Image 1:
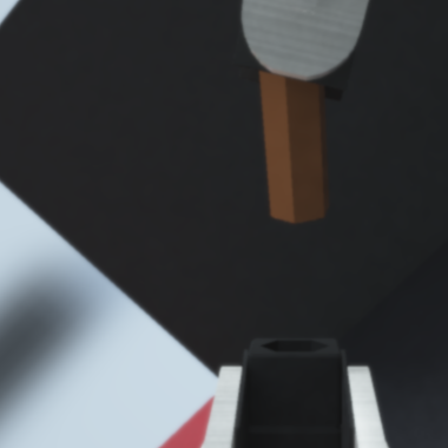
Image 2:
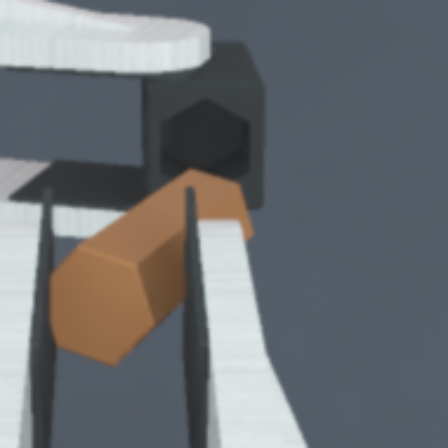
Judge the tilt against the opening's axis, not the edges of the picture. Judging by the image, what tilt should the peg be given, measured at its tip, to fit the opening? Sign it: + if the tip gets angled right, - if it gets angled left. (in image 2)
-19°

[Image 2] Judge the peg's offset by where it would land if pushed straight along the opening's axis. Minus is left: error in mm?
-1 mm

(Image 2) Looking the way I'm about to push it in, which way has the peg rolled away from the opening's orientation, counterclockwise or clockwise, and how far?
Counterclockwise, 18°.

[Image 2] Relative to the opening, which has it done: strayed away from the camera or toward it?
away

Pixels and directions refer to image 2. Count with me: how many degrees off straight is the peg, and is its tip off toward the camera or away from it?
8 degrees, away from the camera.
